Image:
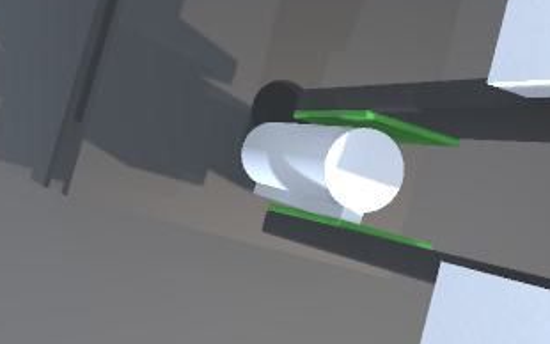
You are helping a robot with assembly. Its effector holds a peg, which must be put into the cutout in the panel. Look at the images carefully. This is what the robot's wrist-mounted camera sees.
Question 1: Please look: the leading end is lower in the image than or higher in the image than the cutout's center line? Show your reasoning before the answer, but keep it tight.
Leading end at (273, 154), cutout at (282, 112)
Gap along the axis ≈ 2.2 mm
Pushed straight in, it lands at (268, 153)
Its miss has a component of 42.0 px toward the bottom of the picture
Scale that way ≈ 5.73 px/mm
Offset = 42.0 / 5.73 = 7.3 mm
=> Lower
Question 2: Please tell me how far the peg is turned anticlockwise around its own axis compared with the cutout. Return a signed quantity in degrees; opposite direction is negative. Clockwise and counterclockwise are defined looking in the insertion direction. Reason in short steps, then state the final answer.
Across its leading end, its midline runs from (262, 190) to (283, 118)
Matched to the cutout, that would run from (262, 190) to (283, 118)
So it's rolled about 0°
=> 0
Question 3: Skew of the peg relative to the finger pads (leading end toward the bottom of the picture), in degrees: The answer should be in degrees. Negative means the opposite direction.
-2
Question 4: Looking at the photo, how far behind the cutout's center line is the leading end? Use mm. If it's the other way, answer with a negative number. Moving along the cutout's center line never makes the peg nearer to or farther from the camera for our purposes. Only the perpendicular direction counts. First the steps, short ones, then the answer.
Leading end at (273, 154), cutout at (282, 112)
Gap along the axis ≈ 2.2 mm
Pushed straight in, it lands at (268, 153)
Its miss has a component of 11.2 px toward the viewer
Scale that way ≈ 5.32 px/mm
Offset = 11.2 / 5.32 = 2.1 mm
=> -2.1
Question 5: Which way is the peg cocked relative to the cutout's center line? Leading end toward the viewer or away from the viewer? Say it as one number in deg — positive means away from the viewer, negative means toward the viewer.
7
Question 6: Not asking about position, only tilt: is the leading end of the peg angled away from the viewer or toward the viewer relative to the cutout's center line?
Away
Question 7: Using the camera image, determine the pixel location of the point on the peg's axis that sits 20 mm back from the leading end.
(306, 160)
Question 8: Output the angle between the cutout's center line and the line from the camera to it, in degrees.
22
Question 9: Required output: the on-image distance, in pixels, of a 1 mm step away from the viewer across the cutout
5.3
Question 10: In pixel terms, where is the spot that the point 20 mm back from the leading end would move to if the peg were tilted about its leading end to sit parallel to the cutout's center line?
(321, 159)
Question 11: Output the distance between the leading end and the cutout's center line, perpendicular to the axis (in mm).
7.6
